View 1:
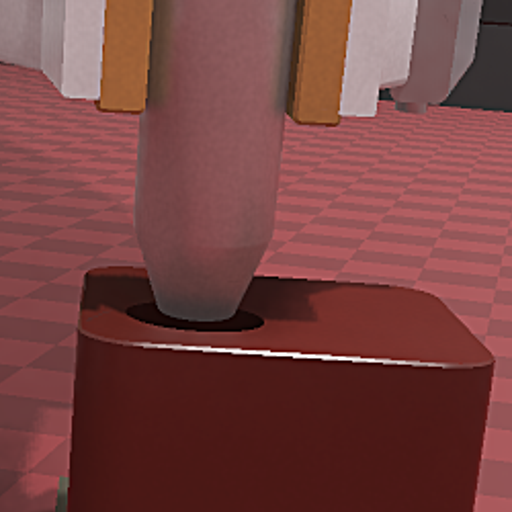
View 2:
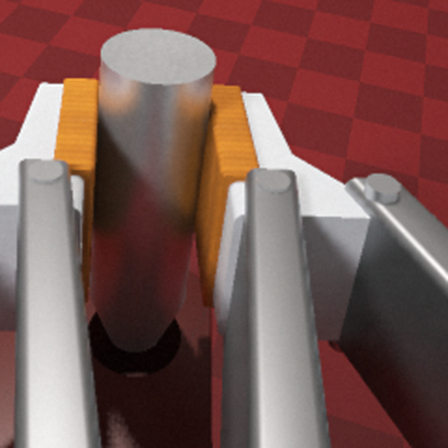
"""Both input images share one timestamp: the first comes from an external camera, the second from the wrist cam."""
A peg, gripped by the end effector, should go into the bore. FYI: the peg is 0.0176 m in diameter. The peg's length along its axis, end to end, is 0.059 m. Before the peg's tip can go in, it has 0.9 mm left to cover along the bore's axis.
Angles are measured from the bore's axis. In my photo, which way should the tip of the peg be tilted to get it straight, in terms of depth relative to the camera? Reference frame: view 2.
Away from the camera

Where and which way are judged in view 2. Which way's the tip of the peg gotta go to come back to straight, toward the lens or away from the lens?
Away
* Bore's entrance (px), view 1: (195, 316)
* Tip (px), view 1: (196, 309)
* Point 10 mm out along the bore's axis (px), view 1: (201, 237)
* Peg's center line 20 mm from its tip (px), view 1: (209, 151)
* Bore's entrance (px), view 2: (134, 334)
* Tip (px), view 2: (134, 331)
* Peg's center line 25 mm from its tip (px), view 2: (143, 228)
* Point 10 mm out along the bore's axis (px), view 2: (137, 299)
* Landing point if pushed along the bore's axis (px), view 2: (133, 334)
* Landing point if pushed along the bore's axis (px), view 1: (195, 316)

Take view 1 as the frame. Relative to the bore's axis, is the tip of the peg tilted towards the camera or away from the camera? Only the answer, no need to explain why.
Away

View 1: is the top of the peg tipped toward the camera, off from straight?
yes
